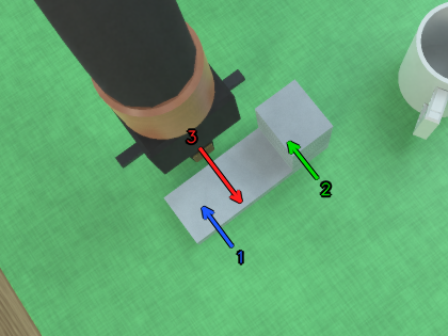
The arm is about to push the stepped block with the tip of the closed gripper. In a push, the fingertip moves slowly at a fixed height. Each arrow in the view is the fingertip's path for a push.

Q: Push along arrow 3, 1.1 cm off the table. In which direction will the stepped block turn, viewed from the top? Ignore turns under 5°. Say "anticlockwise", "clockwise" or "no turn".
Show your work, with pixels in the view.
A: The push goes from (200, 149) to (240, 201).
In the view, it goes mostly down.
The center of mass is at (270, 149). Projected to the push's height, it's at (271, 153).
The push's line passes left of the center of mass.
Pushing down, left of the center of mass, turns it counterclockwise.
Answer: anticlockwise
